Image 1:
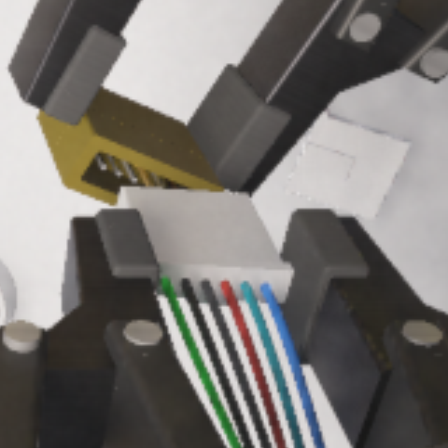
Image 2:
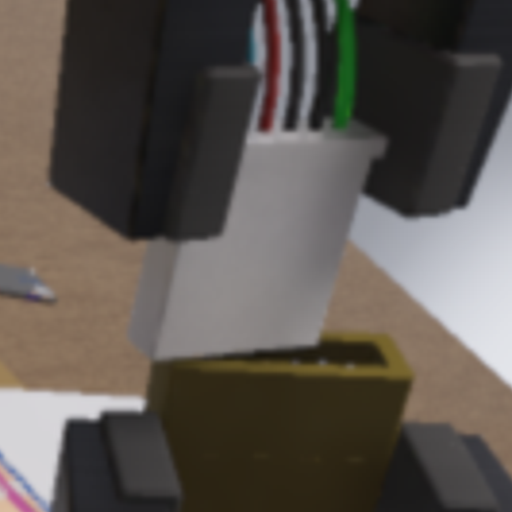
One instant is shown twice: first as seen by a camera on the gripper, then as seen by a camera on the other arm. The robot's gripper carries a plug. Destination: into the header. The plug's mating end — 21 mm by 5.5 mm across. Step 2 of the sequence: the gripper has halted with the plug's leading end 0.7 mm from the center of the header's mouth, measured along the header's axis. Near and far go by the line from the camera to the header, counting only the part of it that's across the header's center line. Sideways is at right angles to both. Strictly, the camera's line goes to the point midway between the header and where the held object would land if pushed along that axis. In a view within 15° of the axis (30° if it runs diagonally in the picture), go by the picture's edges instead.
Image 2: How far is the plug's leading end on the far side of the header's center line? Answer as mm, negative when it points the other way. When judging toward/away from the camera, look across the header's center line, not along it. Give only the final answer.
-2.3
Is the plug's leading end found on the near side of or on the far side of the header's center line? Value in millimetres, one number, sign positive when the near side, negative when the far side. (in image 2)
2.3
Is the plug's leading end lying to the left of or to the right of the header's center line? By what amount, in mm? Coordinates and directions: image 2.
left, 6.5 mm
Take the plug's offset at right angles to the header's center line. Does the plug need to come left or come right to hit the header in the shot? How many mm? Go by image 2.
Right, 6.5 mm
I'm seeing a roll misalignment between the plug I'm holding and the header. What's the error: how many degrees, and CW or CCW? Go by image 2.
21.0° CCW
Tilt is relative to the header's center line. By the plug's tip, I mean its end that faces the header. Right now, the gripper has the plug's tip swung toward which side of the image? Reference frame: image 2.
Left
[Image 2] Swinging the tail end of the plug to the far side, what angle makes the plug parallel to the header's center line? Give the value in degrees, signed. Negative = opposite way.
-2.5
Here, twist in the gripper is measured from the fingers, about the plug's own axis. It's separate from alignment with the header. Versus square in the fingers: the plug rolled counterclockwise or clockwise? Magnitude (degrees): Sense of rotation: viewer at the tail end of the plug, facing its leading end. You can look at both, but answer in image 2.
clockwise, 3.9 deg
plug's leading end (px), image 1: x=181, y=203
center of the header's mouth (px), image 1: x=144, y=187
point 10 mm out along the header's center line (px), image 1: x=160, y=220
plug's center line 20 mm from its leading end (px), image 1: x=210, y=272
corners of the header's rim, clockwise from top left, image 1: x=98, y=150, x=208, y=195, x=188, y=223, x=79, y=179
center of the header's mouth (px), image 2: x=284, y=350
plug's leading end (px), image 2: x=221, y=342
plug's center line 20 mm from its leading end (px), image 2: x=269, y=159
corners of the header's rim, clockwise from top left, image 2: x=179, y=333, x=375, y=341, x=391, y=367, x=189, y=359
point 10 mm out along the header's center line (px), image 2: x=304, y=263
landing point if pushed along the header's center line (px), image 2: x=220, y=348
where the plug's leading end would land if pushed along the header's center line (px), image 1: x=180, y=201
